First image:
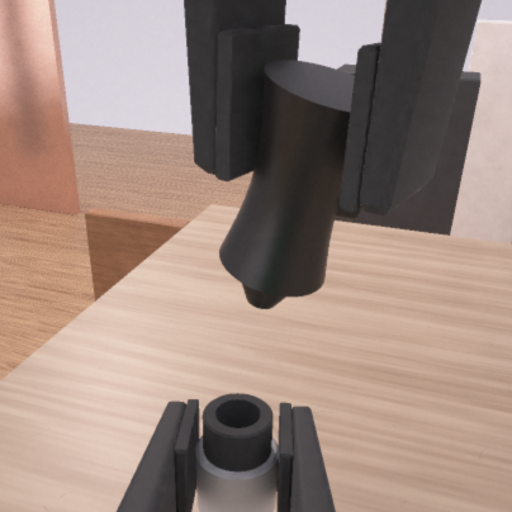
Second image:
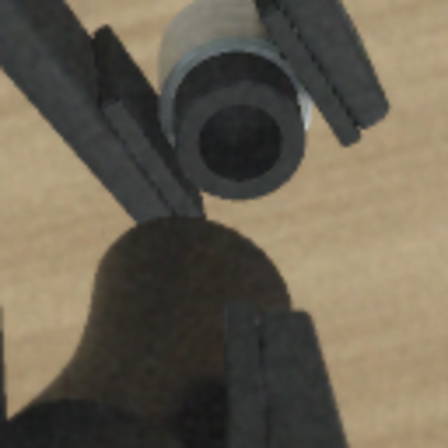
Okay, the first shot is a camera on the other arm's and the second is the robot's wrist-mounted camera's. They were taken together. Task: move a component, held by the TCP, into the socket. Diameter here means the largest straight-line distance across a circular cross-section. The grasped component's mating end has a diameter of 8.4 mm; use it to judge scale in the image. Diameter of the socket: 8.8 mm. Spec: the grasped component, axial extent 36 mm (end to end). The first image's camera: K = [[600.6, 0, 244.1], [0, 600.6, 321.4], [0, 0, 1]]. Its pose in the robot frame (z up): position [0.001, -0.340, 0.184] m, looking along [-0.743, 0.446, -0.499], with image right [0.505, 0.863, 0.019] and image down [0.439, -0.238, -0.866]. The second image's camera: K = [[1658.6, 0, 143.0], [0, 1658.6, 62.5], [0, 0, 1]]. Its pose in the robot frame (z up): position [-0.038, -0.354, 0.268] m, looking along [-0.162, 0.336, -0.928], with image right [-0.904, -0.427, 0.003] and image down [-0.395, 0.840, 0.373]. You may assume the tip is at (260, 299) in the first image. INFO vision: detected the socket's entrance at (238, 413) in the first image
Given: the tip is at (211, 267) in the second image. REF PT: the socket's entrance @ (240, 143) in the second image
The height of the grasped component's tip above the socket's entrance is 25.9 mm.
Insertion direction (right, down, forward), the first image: [-0.02, 0.87, 0.50]
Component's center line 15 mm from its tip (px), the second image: (170, 353)
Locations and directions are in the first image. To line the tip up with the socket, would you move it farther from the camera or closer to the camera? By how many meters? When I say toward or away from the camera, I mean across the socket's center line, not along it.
0.002 m farther
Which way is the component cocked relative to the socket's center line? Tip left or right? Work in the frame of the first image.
Left
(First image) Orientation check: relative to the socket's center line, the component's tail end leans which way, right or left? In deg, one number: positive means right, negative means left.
+12
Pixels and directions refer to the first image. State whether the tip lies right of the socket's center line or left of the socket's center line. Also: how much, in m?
0.004 m right
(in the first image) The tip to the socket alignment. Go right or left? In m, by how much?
0.004 m left
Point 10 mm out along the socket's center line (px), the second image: (246, 185)
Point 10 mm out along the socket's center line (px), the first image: (238, 370)
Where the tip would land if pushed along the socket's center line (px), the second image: (201, 146)
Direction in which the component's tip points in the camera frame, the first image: [-0.23, 0.75, 0.61]
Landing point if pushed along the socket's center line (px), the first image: (256, 420)
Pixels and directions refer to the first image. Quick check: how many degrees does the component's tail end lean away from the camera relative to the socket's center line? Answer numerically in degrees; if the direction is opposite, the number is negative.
-9
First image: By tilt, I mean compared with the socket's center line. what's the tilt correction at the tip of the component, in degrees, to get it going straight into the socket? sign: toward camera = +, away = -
+9°
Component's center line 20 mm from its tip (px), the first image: (294, 194)
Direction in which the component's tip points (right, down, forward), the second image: [0.26, -0.35, 0.90]
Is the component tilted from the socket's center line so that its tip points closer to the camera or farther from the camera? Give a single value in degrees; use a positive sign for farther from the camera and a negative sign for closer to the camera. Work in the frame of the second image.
+2
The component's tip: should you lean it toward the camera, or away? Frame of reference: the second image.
toward
